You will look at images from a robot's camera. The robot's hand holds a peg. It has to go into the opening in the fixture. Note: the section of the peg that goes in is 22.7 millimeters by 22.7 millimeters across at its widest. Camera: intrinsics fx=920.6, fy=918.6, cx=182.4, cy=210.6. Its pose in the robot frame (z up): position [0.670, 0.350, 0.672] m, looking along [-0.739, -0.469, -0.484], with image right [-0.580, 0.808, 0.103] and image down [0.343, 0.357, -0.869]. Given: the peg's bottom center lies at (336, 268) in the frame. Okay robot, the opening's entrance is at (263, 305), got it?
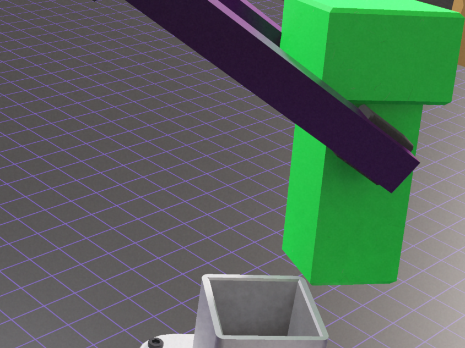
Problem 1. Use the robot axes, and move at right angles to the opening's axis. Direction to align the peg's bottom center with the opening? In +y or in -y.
-y

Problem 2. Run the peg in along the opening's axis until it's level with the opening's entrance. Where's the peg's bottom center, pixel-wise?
(335, 275)

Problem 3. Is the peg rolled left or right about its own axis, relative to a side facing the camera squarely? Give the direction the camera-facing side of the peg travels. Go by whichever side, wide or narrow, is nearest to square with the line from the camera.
Right

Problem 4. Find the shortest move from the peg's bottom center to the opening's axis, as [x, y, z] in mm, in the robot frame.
[25.3, -6.7, 0.0]

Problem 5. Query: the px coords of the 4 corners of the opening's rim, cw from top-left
(209, 278), (298, 280), (320, 335), (223, 334)

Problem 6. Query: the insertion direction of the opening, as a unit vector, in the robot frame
[0.00, 0.00, -1.00]

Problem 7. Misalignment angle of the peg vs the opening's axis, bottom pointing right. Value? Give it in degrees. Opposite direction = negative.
4

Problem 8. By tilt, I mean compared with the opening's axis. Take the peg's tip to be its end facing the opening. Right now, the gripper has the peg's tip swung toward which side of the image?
Right

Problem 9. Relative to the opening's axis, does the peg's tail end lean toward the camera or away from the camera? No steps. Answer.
Away

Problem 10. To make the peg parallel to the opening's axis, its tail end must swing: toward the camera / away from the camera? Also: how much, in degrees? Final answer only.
Toward, 9 deg

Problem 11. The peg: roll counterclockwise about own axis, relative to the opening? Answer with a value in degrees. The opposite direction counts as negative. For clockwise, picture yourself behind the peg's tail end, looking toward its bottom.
4

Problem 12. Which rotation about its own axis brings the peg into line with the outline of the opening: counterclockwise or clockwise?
Clockwise

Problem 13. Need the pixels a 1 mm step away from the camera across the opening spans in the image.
2.3

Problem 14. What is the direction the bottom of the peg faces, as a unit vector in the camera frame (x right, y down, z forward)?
[-0.06, 0.94, 0.33]

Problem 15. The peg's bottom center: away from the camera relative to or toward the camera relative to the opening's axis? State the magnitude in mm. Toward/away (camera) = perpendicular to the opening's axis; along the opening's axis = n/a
Away, 20.6 mm

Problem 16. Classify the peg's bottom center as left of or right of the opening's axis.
Right

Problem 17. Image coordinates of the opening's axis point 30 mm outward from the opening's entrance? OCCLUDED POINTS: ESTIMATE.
(282, 197)

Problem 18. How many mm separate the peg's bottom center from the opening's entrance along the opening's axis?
2.0 mm
